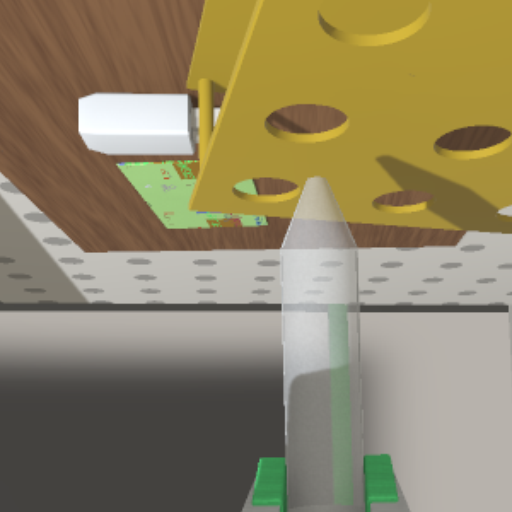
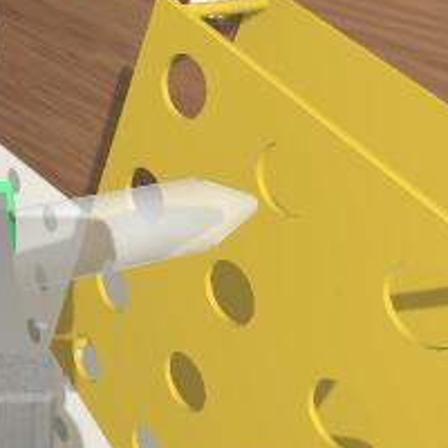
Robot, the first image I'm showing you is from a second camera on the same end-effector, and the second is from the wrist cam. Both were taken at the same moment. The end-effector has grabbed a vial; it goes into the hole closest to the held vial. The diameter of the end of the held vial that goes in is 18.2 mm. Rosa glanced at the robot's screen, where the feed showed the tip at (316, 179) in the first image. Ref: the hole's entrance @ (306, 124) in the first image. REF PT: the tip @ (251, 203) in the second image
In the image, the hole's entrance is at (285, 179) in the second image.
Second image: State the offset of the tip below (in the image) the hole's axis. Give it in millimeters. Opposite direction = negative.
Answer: 4
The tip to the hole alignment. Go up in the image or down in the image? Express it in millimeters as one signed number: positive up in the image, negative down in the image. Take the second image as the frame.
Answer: 4
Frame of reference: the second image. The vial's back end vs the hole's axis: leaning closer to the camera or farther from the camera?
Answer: farther
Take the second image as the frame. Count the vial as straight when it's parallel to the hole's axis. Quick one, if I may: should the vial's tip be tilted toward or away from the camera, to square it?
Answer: Away
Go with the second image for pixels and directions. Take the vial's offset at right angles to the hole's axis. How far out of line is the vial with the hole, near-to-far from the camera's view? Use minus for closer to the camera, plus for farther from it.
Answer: -2 mm
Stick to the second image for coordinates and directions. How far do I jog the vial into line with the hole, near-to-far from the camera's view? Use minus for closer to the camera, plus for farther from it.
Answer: +2 mm
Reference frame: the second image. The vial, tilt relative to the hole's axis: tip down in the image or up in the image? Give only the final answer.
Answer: down
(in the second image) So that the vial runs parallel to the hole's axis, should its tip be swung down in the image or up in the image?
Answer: up
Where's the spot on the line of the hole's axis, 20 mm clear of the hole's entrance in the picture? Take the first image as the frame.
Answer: (309, 204)
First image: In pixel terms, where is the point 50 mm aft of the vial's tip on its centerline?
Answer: (322, 392)
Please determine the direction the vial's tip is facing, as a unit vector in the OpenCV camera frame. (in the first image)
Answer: [-0.03, -1.00, 0.00]
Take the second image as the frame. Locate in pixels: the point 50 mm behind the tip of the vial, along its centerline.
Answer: (76, 238)
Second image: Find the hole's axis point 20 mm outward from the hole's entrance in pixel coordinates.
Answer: (228, 194)
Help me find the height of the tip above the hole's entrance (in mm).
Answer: 15 mm
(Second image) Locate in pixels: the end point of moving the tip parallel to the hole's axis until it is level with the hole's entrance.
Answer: (295, 192)
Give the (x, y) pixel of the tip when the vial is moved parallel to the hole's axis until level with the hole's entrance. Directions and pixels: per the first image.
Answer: (315, 117)
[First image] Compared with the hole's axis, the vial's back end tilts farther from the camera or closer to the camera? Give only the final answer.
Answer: farther
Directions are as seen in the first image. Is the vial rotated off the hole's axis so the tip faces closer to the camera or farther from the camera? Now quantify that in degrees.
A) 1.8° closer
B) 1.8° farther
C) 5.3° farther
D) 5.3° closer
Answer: D
